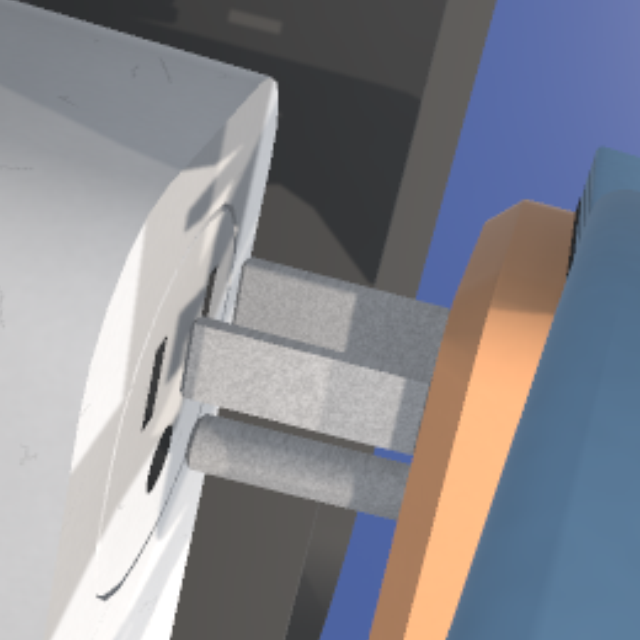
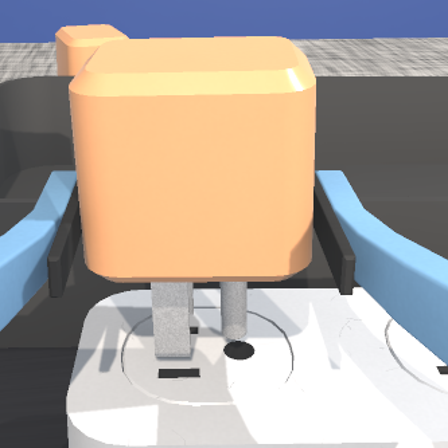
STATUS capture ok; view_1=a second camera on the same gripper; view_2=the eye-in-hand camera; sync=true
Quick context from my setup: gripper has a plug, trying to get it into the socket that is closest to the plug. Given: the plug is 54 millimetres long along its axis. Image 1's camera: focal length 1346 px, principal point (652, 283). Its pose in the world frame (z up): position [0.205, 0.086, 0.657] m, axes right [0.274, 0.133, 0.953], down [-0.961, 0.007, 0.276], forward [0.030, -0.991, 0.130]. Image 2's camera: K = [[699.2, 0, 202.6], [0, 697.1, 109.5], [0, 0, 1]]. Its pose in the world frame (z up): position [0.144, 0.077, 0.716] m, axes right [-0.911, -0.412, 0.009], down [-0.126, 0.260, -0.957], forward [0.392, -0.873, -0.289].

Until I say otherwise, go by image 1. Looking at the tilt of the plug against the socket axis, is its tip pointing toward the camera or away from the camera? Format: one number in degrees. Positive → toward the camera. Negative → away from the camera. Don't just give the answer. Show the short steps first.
If it were straight, the plug would be seen about 81° from end-on
It's seen about 78° from end-on
Its back end leans 81 - 78 = 3° toward the camera, so its tip points away from the camera
So: -3
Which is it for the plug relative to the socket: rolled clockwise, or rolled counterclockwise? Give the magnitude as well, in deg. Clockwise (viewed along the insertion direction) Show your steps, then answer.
Across its tip, its midline runs from (189, 463) to (219, 287)
Matched to the socket, that would run from (191, 461) to (218, 290)
So it's rolled about 3° clockwise
So: Clockwise, 3°
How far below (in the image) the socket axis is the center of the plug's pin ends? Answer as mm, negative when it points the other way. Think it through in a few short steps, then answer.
Tip at (204, 378), socket at (171, 398)
Gap along the axis ≈ 1.6 mm
Pushed straight in, it lands at (184, 372)
Its miss has a component of 28.0 px up in the image
Scale that way ≈ 12.71 px/mm
Offset = 28.0 / 12.71 = 2.2 mm
So: -2.2
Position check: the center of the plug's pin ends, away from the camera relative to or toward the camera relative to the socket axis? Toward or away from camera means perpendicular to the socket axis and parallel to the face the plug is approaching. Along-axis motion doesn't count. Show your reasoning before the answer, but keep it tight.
Image 1: tip at (204, 378), socket at (171, 398)
Image 2: tip at (202, 333), socket at (207, 350)
Let g be the gap along the axis, d the offset away from image 1's camera, and s the offset downward in image 1
s ≈ -2.2 mm
In image 1 it looks 1.9 mm out along the axis: 0.98 g + 0.18 d = 1.9
In image 2 it looks -0.9 mm across the axis (right is positive): 0.52 d + 0.85 s = -0.9
Solving: g = 1.6 mm, d = 1.9 mm
So: Away
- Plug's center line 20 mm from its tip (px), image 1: (445, 439)
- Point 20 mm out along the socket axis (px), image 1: (418, 463)
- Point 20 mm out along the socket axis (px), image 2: (208, 253)
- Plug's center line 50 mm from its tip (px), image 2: (194, 77)
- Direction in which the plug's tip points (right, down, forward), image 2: [0.03, 0.95, 0.32]
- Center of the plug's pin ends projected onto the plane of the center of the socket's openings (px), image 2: (202, 341)
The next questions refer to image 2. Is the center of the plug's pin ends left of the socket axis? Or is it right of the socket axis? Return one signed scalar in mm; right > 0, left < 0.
-0.9
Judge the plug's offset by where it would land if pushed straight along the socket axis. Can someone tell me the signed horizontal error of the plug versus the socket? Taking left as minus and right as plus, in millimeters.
-0.9 mm
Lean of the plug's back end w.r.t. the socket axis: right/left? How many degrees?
Left, 2°
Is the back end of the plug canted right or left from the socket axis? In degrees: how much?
Left, 2°
